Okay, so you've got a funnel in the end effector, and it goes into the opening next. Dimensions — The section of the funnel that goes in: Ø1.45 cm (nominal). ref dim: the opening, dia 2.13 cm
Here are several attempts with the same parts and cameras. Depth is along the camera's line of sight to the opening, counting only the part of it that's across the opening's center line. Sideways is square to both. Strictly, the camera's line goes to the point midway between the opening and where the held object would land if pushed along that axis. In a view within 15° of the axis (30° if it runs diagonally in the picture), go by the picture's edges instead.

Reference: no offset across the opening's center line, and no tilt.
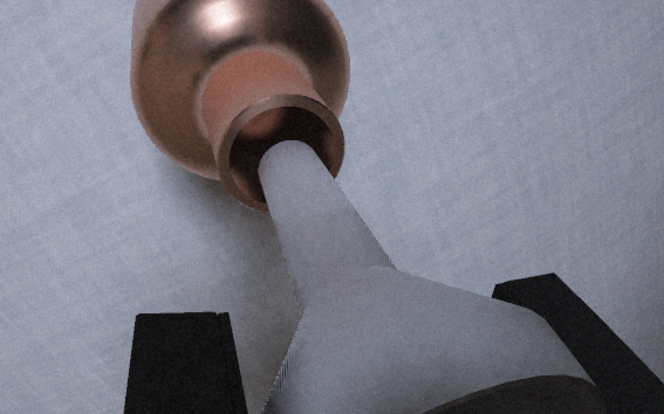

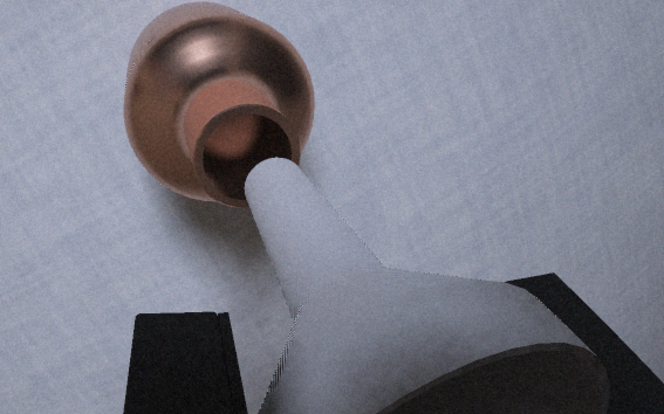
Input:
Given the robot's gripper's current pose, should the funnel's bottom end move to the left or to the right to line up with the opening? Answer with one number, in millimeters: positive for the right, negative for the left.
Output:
-1.8

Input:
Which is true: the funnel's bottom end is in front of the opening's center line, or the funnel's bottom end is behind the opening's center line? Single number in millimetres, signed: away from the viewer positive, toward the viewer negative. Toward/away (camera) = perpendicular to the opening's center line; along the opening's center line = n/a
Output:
-3.0

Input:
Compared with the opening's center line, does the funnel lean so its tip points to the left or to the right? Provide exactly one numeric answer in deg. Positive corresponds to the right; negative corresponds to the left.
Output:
0

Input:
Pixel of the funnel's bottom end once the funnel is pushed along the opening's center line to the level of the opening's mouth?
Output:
(248, 143)

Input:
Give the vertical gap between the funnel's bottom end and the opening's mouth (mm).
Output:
28.0 mm

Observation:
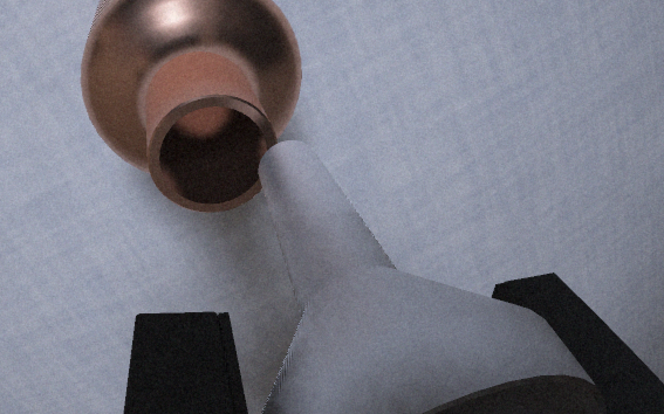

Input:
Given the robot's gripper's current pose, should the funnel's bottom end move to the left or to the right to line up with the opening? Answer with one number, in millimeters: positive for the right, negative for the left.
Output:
-12.6

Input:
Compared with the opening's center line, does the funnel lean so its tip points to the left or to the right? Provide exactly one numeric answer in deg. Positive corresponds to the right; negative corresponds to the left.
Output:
0

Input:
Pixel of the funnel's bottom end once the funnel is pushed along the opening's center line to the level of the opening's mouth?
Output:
(280, 152)

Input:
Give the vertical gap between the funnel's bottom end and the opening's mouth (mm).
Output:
7.0 mm

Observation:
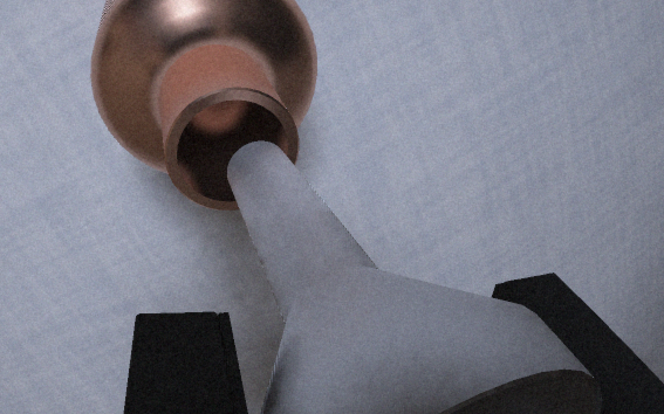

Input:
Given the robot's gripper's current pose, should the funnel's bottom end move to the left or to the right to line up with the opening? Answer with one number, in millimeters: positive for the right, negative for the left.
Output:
-3.2

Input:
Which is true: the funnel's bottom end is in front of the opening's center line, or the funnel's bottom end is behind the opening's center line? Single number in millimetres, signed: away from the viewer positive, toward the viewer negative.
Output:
3.5

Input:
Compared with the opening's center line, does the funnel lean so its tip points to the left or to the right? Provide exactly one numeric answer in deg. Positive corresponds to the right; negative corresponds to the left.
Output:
-5

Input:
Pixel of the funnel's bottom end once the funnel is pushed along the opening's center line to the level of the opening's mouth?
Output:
(254, 162)

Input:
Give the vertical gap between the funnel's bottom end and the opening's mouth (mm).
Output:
3.1 mm

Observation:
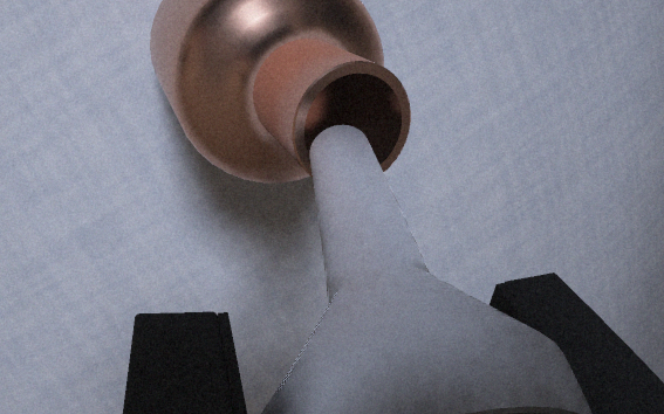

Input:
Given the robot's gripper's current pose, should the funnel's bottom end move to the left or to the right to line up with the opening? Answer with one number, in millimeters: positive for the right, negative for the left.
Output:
4.7

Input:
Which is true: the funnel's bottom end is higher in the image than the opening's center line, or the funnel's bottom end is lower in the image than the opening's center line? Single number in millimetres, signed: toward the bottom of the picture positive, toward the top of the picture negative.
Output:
3.6

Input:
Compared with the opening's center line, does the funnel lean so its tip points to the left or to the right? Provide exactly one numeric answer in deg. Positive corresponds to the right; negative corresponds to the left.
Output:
12

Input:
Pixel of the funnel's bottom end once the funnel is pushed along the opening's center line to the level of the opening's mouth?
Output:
(331, 145)

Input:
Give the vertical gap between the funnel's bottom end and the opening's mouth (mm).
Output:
4.3 mm

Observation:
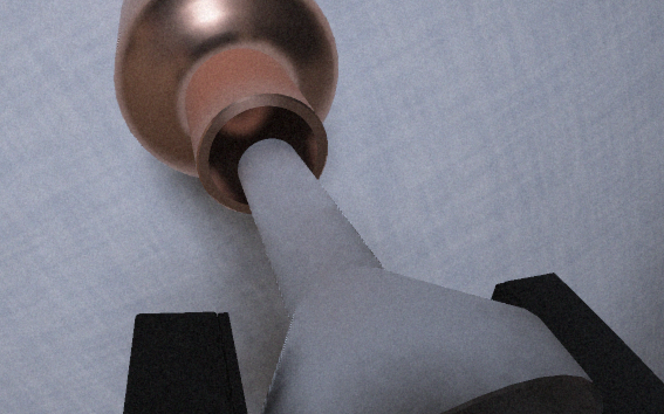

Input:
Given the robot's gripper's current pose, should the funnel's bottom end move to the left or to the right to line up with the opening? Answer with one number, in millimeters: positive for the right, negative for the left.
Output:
-0.1

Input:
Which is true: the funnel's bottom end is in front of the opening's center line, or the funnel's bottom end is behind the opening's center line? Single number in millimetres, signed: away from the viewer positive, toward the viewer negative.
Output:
0.4

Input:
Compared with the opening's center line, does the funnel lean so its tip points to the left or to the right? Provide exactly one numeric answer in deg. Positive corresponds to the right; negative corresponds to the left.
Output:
-3

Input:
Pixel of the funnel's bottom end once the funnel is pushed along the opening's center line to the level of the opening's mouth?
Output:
(264, 159)

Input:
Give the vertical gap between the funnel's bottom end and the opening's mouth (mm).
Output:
3.2 mm
